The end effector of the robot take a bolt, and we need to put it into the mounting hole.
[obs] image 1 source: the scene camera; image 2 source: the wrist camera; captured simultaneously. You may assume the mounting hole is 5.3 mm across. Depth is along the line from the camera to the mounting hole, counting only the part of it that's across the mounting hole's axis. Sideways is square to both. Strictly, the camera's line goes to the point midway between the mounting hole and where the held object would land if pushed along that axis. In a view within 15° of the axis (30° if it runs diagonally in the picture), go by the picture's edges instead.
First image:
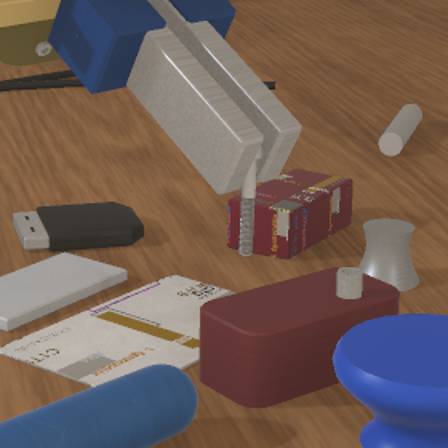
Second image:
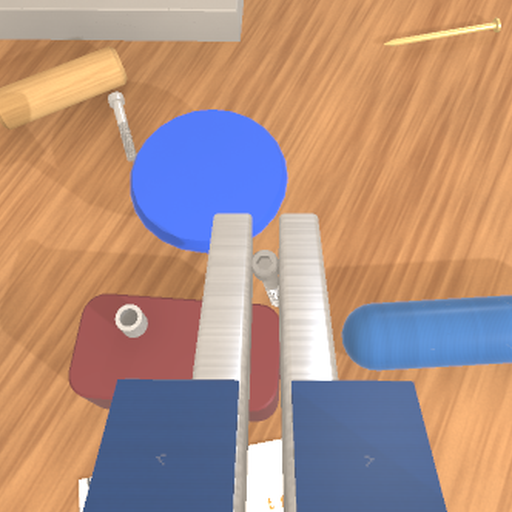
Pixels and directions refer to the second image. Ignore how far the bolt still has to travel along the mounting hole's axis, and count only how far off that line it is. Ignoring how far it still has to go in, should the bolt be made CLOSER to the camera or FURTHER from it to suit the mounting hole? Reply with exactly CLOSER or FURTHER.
FURTHER
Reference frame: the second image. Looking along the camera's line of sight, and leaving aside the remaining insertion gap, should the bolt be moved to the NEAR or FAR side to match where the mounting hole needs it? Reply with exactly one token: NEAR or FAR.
FAR
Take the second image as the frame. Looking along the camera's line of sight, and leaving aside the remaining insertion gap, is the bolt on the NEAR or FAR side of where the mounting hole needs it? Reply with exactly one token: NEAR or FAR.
NEAR
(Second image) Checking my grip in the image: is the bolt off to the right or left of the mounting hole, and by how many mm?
Right, 38.9 mm
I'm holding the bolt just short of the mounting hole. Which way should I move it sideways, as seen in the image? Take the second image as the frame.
Left.
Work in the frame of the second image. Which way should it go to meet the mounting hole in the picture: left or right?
Left
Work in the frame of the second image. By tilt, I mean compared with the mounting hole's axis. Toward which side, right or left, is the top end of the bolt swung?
left
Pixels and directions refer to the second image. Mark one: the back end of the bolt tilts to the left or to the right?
left
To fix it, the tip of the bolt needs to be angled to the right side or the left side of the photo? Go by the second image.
It needs to be angled to the left side.
